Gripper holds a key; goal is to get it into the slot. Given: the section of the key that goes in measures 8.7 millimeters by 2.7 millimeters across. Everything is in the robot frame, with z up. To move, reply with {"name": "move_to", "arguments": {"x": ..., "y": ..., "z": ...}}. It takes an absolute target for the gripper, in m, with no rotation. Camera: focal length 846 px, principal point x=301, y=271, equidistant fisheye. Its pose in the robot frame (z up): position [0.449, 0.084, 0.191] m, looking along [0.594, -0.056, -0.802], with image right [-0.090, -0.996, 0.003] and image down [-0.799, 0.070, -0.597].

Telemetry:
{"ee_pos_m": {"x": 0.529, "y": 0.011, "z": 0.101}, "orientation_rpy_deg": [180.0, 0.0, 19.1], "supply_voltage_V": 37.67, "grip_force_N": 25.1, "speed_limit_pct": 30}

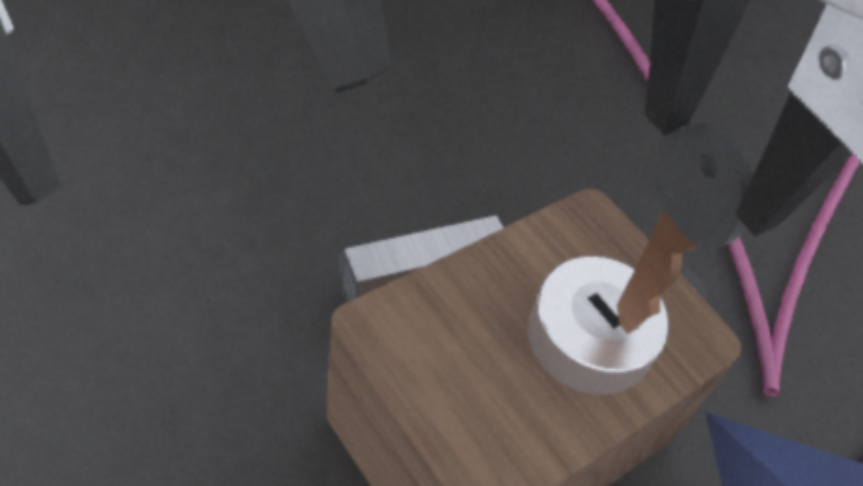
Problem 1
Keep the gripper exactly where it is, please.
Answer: {"name": "move_to", "arguments": {"x": 0.529, "y": 0.011, "z": 0.101}}
